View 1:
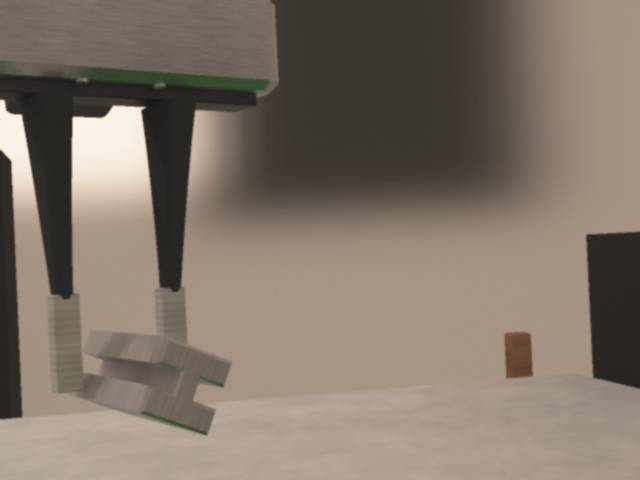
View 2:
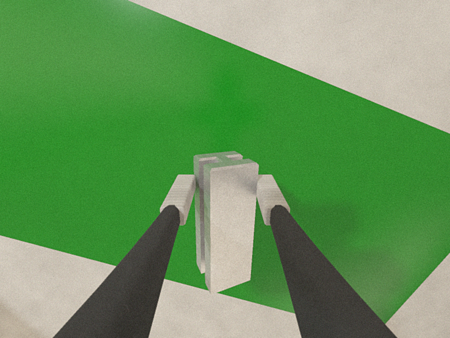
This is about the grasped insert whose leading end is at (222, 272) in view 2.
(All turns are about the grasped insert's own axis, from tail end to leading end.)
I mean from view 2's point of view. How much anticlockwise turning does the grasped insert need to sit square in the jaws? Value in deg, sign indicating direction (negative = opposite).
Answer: -25
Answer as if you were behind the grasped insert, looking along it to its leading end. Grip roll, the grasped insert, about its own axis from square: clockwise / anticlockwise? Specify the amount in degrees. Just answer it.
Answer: 25° anticlockwise
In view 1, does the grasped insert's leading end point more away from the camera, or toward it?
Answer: Toward
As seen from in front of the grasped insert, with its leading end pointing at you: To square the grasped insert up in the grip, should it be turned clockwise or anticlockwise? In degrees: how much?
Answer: 25° anticlockwise
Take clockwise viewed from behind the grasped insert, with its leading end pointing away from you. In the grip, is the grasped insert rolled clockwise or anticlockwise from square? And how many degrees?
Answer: 25° anticlockwise
